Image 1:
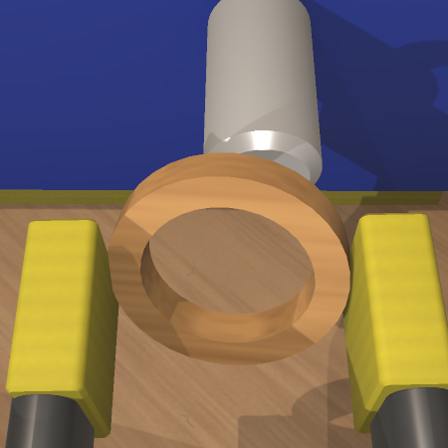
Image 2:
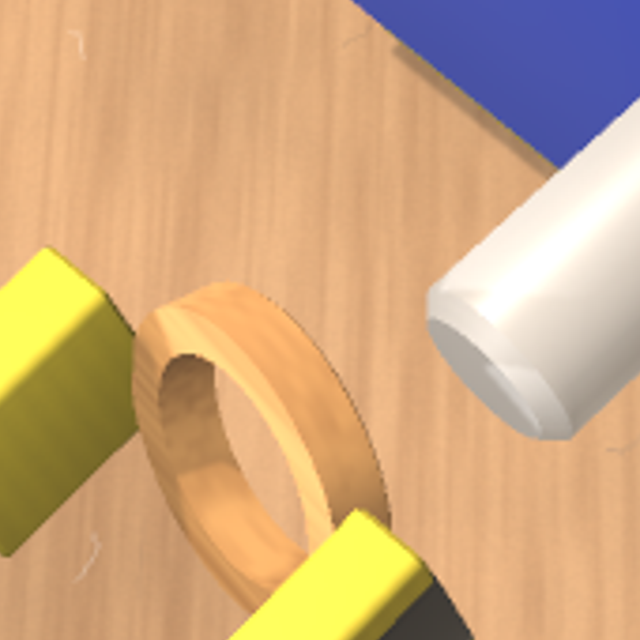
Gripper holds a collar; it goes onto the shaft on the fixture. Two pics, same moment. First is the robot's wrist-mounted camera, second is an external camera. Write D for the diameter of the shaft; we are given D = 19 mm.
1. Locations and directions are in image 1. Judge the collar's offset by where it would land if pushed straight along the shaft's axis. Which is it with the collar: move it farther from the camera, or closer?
Move it farther from the camera, 7.2 mm.

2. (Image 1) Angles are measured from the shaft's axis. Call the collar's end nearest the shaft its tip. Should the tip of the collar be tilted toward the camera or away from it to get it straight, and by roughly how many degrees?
Toward the camera, 21°

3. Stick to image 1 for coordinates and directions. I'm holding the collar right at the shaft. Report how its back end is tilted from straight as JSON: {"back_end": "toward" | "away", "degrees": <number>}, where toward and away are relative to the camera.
{"back_end": "toward", "degrees": 21}

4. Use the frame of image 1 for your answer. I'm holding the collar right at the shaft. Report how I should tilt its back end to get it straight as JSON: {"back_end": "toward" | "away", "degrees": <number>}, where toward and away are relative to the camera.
{"back_end": "away", "degrees": 21}

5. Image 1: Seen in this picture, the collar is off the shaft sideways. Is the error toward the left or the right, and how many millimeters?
Toward the left, 4.7 mm

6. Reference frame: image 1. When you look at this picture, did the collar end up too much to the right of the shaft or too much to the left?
left

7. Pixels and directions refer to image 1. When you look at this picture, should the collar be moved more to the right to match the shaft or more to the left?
right

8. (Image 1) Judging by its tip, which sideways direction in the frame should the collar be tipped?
Left

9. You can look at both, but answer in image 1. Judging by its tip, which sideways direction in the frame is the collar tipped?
Right

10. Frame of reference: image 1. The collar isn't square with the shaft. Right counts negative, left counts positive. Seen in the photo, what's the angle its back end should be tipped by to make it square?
-6°
